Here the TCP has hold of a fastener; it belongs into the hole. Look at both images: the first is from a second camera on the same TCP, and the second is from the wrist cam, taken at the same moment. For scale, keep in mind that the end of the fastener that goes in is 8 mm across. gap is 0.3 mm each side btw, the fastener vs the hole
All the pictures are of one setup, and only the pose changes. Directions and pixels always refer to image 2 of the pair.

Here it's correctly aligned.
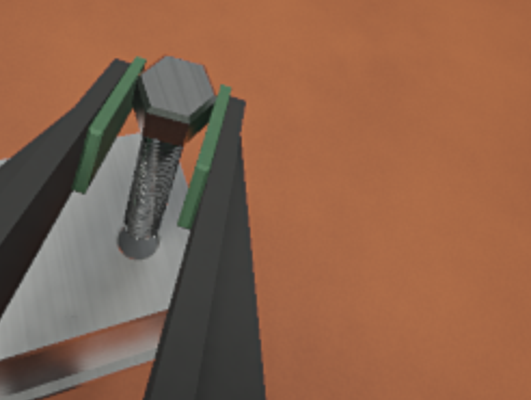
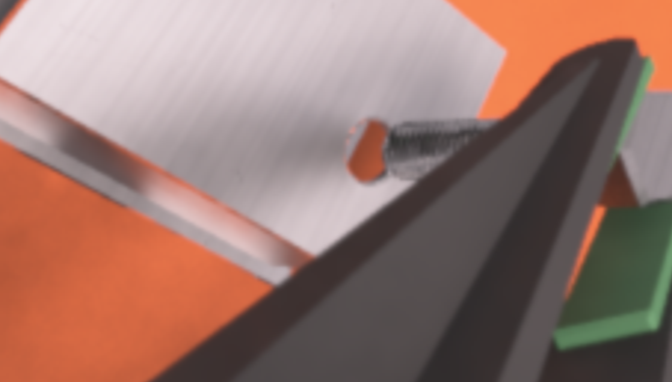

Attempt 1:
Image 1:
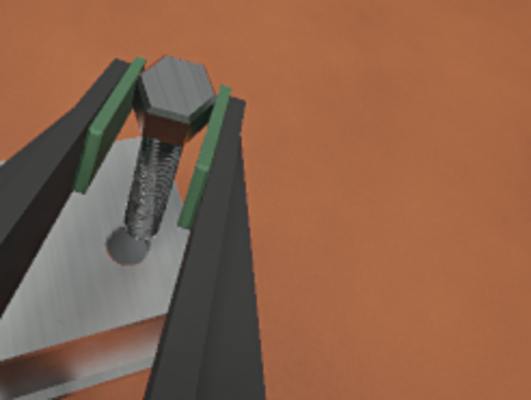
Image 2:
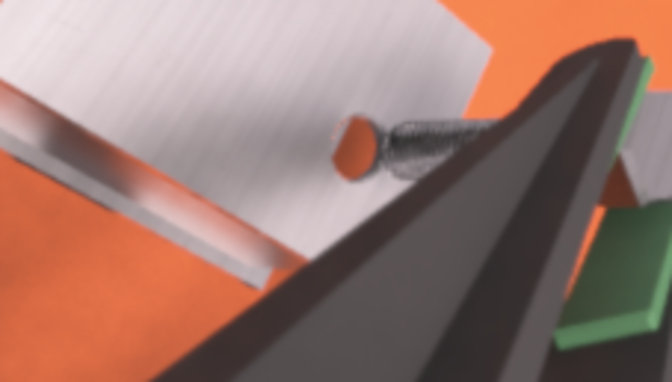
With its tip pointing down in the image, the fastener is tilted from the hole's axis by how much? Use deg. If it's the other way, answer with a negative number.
0
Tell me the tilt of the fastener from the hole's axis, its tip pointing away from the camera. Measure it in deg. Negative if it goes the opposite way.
2
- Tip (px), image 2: (404,150)

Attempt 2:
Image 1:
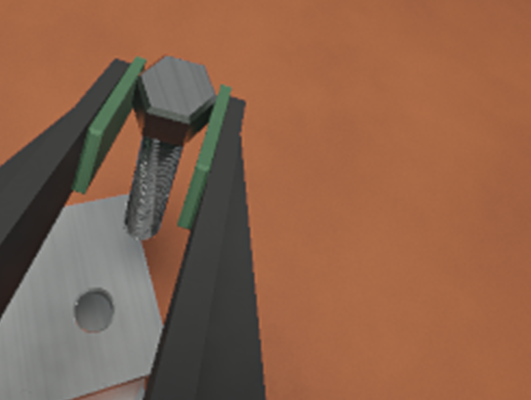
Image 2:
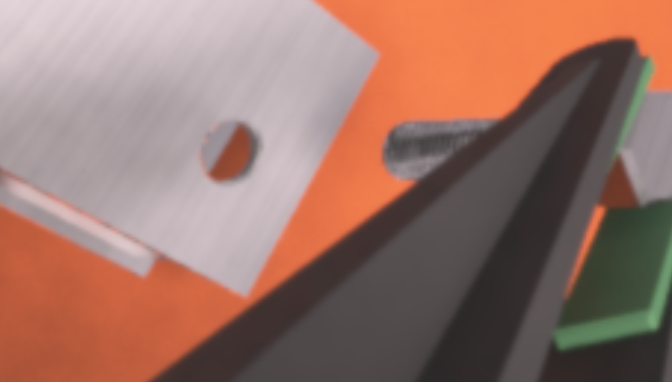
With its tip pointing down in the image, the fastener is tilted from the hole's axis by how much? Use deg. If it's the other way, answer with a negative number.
3
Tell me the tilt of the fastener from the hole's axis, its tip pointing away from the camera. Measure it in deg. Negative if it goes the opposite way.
2
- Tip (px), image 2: (404,150)
